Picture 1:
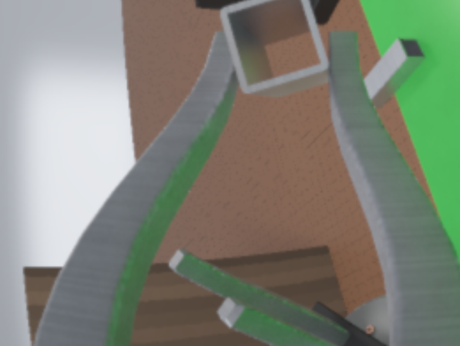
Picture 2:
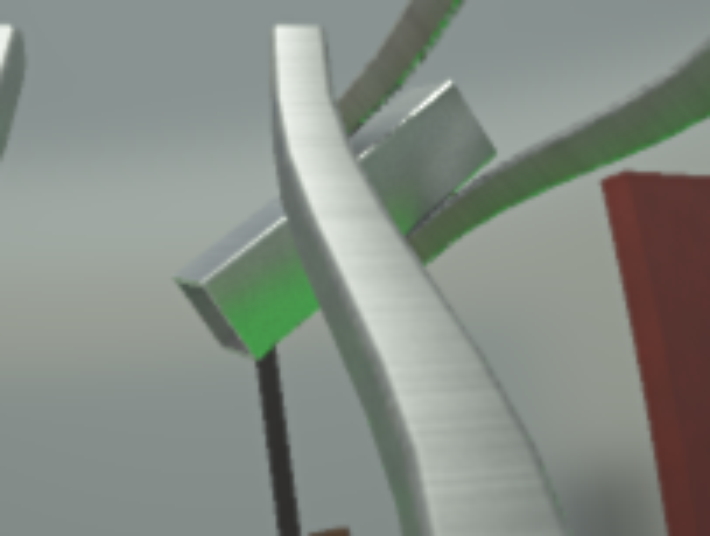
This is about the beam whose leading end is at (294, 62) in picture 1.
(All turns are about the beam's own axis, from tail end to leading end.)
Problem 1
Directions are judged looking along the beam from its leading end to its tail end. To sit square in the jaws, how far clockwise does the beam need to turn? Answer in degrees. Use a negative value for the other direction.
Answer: -17
